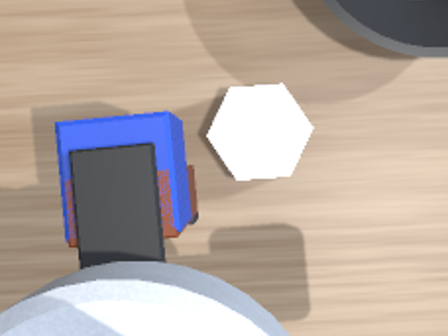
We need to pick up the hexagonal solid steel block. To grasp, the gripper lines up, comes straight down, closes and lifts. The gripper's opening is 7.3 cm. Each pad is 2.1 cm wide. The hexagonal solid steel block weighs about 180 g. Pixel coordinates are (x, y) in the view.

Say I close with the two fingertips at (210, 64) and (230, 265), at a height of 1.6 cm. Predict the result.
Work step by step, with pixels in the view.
Way in: clear.
The fingers overlap it by 1.0 cm from their tips.
Width at the pads: 3.2 cm
Once gripped, the pads press on it head-on.
Weight: about 180 g
Center of mass: (259, 132), 1.2 cm horizontally from the middle of where it's gripped
The pads can hold that.
Answer: It's held firmly, and lifts cleanly.
